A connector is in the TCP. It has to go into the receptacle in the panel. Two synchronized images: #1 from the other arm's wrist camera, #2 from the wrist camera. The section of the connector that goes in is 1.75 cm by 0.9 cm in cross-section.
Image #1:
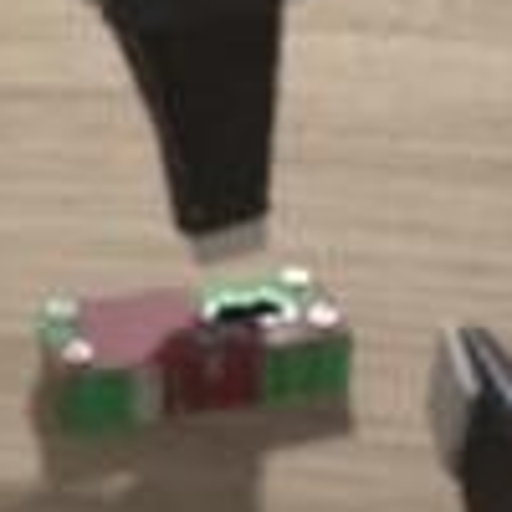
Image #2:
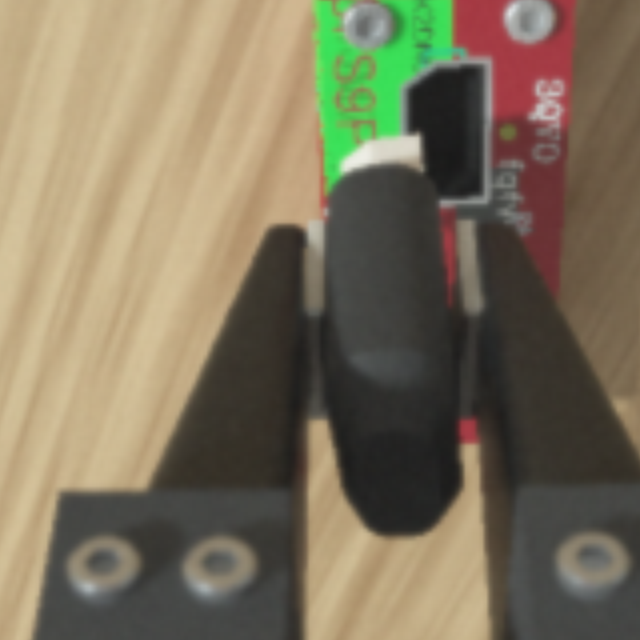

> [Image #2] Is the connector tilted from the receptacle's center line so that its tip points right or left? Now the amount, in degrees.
right, 6°

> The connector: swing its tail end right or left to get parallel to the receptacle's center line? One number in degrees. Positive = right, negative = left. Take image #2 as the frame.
6

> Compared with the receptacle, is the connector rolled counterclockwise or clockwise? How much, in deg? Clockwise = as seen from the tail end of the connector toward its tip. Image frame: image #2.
counterclockwise, 7°

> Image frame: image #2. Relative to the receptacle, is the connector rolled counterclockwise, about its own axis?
yes

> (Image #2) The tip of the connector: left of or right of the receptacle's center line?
left

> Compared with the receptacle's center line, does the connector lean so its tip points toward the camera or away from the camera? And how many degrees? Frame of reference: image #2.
toward, 7°

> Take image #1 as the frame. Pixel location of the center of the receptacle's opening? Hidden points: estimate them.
[248, 310]

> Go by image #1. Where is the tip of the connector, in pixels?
[228, 251]

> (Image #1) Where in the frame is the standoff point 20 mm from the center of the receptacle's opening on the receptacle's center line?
[249, 233]

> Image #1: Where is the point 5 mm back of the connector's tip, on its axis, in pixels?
[225, 232]

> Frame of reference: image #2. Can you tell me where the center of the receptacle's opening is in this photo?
[445, 134]

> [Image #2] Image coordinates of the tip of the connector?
[387, 201]

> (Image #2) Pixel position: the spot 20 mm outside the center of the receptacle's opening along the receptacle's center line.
[470, 214]

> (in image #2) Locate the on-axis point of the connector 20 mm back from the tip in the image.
[391, 316]

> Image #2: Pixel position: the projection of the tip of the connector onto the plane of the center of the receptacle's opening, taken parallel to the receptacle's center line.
[378, 156]

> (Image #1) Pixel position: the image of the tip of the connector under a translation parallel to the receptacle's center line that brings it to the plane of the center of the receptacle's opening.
[228, 294]
